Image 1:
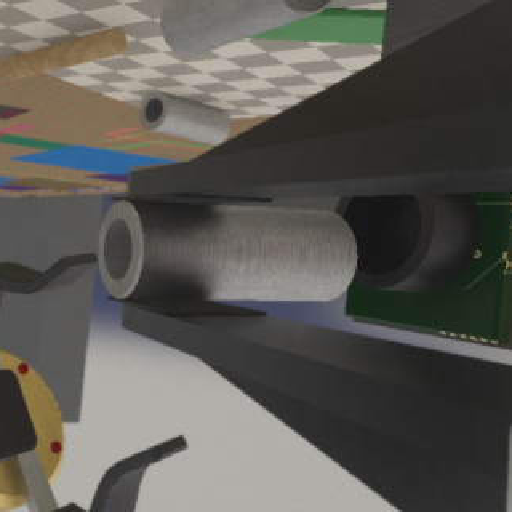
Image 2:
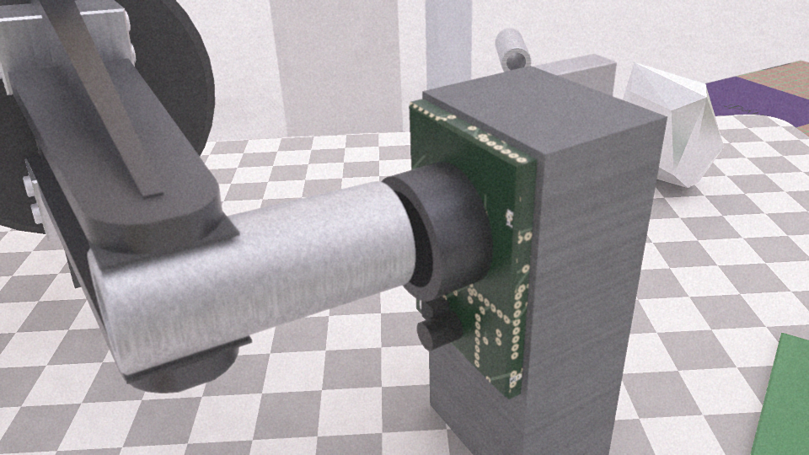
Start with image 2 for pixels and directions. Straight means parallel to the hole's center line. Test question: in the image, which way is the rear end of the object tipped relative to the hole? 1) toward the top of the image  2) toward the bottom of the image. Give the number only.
1
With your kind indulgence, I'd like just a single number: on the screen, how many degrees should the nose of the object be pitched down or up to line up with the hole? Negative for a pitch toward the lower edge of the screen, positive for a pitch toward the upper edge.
+2°
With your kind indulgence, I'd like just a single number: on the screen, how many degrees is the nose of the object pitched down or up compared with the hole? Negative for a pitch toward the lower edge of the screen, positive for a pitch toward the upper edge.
-2°
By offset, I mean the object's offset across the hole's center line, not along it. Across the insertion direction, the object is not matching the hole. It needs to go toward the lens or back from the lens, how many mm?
Back from the lens, 9.5 mm.
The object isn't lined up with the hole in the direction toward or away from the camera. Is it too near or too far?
Too near
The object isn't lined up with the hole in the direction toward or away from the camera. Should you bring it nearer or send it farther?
Farther
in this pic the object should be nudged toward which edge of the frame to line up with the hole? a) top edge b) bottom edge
b
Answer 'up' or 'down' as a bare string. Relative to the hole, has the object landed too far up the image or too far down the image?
up
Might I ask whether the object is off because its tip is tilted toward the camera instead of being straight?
No
